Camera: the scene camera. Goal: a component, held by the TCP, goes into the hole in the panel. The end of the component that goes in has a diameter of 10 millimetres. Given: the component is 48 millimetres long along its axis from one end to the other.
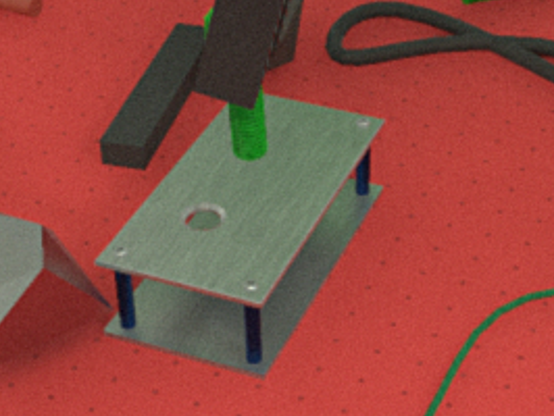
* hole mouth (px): x=202, y=216
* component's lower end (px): x=250, y=150
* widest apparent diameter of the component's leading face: 34 px
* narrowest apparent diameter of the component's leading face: 22 px
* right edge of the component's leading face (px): x=267, y=149
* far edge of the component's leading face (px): x=249, y=139
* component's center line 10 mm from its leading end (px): x=247, y=123
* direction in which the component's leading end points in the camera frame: [0.04, 0.74, 0.67]
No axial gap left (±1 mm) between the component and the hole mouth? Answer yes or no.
no
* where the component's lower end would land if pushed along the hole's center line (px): x=254, y=240
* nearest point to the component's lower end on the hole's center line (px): x=196, y=127
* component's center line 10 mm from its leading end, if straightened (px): x=248, y=120
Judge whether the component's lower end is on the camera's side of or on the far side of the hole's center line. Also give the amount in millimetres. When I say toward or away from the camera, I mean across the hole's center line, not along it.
13.0 mm to the camera's side
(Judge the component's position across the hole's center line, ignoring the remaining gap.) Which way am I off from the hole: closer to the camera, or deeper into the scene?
Closer to the camera.
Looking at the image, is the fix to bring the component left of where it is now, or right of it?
The fix is to bring it left.
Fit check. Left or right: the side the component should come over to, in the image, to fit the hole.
Left
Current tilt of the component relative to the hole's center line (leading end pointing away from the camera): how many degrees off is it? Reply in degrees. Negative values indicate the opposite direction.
6
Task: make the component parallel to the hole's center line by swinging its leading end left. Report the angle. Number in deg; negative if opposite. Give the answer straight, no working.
2
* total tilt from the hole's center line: 6 deg
